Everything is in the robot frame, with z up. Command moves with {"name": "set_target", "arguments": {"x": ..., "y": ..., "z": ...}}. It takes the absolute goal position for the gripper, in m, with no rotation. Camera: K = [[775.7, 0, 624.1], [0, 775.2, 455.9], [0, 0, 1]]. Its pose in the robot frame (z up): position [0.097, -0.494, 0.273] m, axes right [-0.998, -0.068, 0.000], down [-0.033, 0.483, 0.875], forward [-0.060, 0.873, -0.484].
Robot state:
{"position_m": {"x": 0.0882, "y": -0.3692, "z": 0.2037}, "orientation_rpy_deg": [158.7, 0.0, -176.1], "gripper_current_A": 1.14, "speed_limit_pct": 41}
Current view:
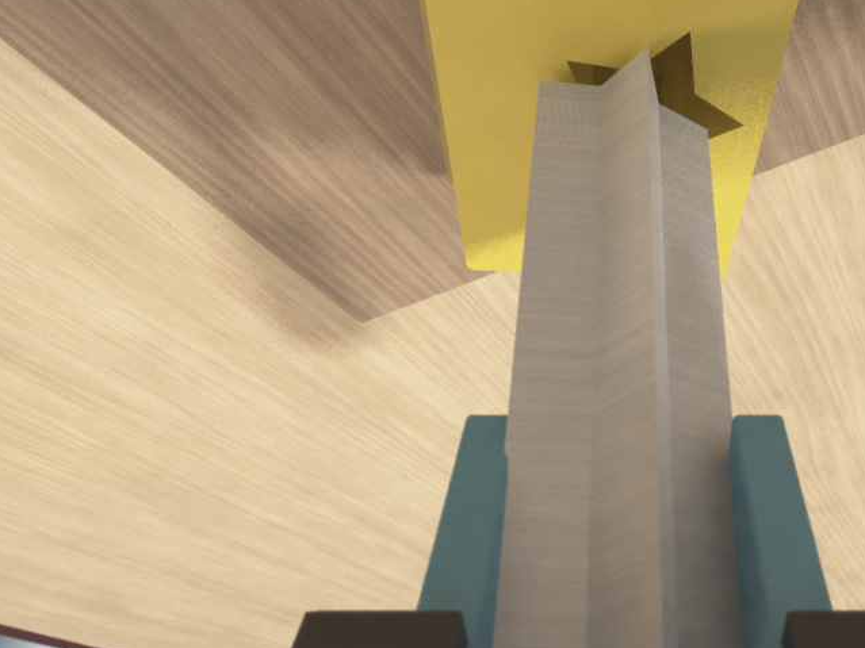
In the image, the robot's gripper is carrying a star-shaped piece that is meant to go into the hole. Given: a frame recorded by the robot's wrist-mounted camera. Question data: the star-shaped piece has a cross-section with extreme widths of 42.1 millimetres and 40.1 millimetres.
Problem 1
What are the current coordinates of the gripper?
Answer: {"x": 0.0882, "y": -0.3692, "z": 0.2037}
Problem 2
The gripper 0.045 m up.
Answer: {"name": "set_target", "arguments": {"x": 0.0882, "y": -0.3692, "z": 0.2487}}
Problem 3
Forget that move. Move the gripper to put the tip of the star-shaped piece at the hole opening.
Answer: {"name": "set_target", "arguments": {"x": 0.0811, "y": -0.3700, "z": 0.2015}}
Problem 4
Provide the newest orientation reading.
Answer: [158.7, 0.0, -176.1]
